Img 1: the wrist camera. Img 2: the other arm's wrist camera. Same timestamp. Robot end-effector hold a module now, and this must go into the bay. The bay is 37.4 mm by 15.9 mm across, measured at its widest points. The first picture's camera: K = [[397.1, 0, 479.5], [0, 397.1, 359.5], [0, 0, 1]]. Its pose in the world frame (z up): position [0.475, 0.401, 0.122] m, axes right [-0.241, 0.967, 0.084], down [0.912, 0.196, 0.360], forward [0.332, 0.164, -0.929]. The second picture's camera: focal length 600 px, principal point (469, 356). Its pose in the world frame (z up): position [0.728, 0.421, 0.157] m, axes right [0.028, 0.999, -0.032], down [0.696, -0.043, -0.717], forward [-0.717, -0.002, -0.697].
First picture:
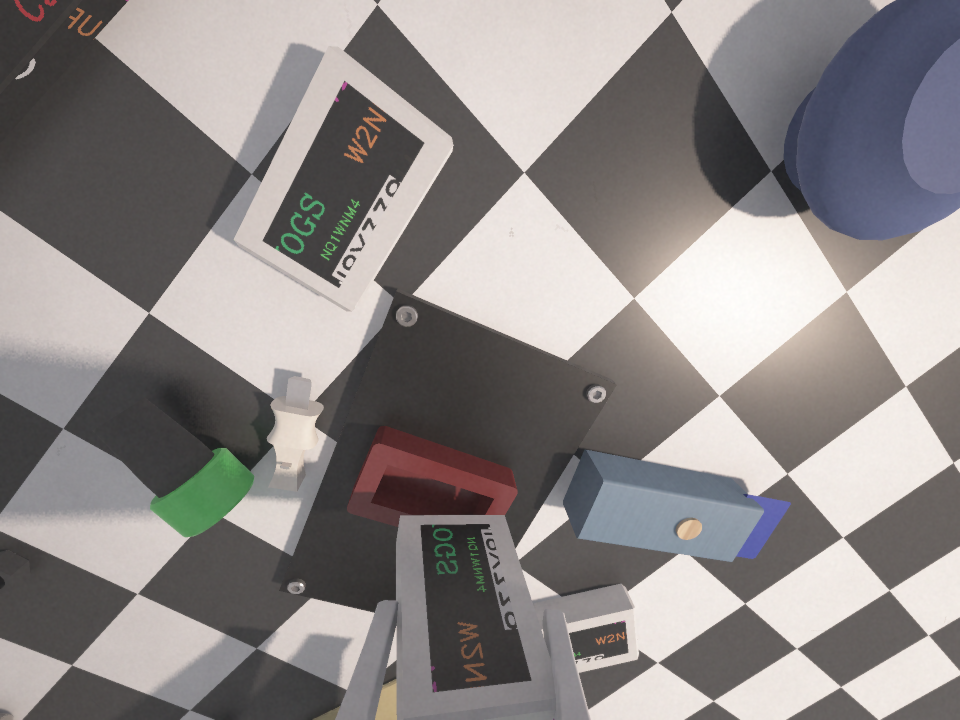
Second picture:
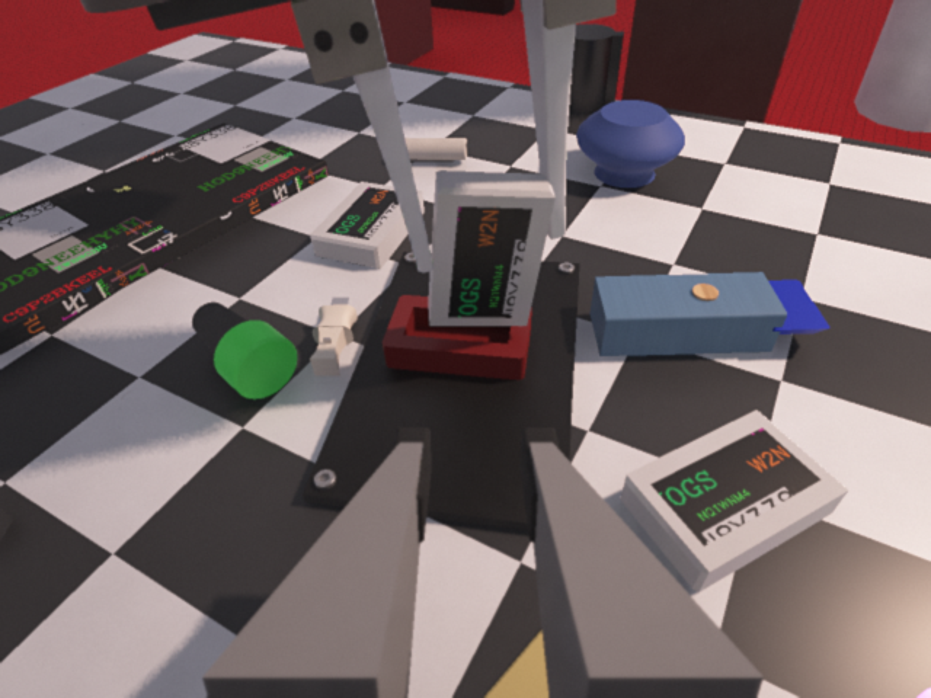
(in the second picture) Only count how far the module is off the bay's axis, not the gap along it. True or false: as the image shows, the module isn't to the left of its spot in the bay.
True
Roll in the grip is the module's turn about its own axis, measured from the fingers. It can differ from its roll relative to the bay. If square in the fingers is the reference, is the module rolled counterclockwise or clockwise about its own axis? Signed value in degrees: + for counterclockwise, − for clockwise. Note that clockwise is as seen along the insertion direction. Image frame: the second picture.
-9
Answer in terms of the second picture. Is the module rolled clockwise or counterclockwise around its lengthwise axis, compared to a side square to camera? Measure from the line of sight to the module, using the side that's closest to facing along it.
counterclockwise
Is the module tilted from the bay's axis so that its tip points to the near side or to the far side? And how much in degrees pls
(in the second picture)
3 deg to the far side
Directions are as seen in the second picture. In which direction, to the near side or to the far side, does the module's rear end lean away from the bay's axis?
near side
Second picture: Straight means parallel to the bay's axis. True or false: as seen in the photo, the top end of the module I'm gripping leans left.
False
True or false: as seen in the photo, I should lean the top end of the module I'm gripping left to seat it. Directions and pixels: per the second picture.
True
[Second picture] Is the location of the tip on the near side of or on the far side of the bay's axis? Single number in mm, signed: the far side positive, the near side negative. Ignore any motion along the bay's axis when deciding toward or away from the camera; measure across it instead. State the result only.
-3.5
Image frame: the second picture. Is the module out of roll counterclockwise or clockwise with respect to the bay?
counterclockwise
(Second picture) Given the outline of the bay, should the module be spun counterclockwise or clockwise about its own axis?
clockwise
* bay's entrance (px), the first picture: (433, 500)
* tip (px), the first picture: (450, 525)
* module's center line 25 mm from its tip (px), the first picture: (462, 600)
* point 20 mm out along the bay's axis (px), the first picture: (431, 549)
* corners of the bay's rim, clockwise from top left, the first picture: (387, 464), (494, 498), (474, 533), (370, 502)
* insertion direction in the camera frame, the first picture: [-0.08, -0.36, 0.93]
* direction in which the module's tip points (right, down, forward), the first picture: [-0.19, -0.42, 0.89]
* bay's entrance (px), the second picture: (458, 324)
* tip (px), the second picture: (476, 316)
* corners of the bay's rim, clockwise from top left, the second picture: (413, 306), (513, 314), (508, 344), (403, 335)
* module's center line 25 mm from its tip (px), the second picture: (484, 259)
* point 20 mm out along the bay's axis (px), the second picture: (456, 279)
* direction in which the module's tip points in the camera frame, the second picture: [-0.09, 0.68, 0.72]
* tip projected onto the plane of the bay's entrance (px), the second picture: (477, 330)
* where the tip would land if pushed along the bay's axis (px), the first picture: (450, 511)
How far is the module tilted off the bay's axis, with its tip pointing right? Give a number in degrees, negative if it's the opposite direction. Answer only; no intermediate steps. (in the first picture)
-6
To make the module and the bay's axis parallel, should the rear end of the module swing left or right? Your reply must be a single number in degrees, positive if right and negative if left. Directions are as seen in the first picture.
-6
